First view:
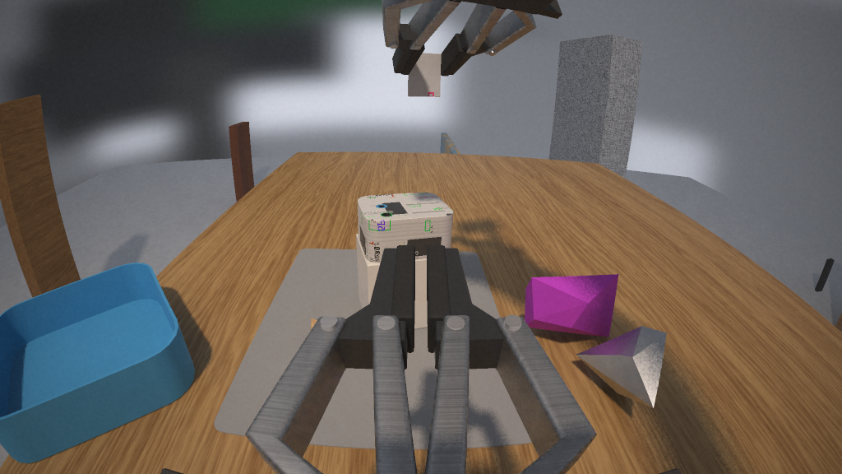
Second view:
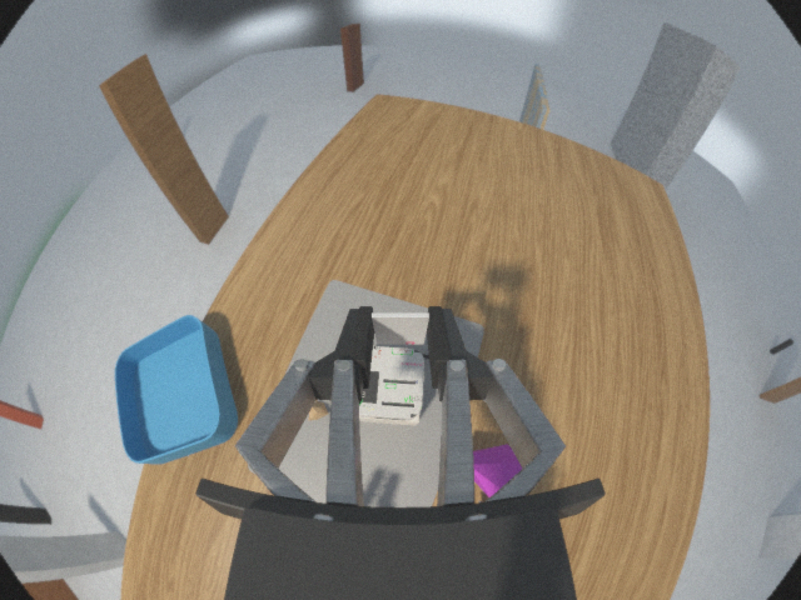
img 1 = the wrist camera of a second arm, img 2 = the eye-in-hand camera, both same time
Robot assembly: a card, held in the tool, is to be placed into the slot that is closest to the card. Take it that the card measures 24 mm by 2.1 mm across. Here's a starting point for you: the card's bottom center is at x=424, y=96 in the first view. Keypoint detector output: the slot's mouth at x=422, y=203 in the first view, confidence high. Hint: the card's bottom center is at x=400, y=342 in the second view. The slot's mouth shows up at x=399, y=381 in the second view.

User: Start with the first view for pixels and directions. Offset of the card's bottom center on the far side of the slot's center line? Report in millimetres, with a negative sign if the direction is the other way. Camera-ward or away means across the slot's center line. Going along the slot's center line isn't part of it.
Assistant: +4.4
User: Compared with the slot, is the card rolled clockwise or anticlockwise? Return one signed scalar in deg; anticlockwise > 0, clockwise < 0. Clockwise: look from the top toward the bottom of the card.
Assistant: +3.9
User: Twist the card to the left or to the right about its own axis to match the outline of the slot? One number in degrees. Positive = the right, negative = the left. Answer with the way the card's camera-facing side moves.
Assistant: -3.9
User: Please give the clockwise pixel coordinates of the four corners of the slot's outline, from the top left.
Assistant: x=405, y=203, x=436, y=201, x=438, y=203, x=406, y=205
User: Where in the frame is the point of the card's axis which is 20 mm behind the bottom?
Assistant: x=424, y=69
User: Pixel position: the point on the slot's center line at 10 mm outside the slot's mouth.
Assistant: x=422, y=190
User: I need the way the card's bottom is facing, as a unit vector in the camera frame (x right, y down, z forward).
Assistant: [-0.02, 0.92, 0.38]
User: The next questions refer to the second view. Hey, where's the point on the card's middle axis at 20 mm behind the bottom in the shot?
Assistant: x=400, y=326
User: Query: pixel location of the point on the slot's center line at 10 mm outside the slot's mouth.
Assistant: x=399, y=378
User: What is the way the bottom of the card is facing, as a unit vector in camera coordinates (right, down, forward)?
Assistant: [0.00, 0.49, 0.87]
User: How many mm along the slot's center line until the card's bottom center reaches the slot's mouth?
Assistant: 80.1 mm
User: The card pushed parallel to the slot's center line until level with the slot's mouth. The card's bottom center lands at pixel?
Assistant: x=400, y=375
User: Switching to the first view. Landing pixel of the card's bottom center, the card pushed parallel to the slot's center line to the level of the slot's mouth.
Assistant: x=420, y=201
